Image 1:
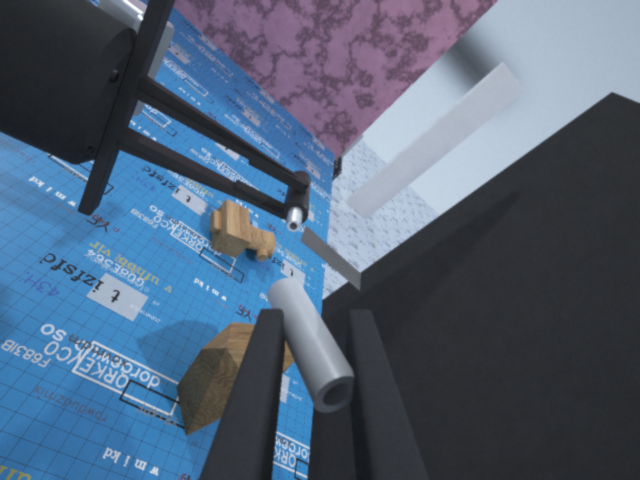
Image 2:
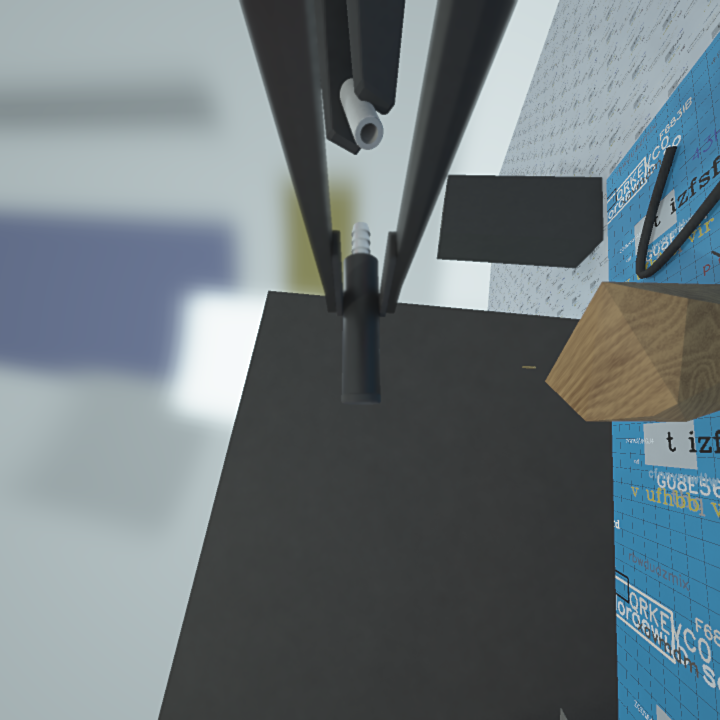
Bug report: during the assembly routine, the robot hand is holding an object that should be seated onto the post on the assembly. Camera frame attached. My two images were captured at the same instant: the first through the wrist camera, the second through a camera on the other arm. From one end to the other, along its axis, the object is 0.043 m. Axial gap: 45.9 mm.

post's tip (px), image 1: (293, 226)
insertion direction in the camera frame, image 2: [0.00, 0.98, -0.21]
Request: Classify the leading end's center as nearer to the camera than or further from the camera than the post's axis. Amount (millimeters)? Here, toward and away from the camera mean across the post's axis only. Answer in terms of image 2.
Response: 2 mm further
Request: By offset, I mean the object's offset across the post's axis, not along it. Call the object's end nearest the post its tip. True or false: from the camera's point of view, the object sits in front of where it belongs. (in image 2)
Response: False
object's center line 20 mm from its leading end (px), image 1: (304, 331)
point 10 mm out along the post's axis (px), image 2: (360, 204)
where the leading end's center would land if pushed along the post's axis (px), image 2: (369, 229)
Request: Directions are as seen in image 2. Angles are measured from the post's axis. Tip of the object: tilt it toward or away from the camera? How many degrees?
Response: Away, 20°
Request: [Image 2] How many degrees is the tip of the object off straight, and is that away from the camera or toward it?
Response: 20°, toward the camera
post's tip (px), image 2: (361, 226)
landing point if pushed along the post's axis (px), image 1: (292, 234)
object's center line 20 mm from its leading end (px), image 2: (360, 114)
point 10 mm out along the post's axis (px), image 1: (291, 235)
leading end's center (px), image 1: (284, 292)
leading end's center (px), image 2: (369, 133)
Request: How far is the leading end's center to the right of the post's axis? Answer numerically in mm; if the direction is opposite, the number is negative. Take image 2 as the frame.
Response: 3
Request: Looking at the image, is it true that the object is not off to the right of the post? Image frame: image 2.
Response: No
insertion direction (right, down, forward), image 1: [0.01, -0.46, 0.89]
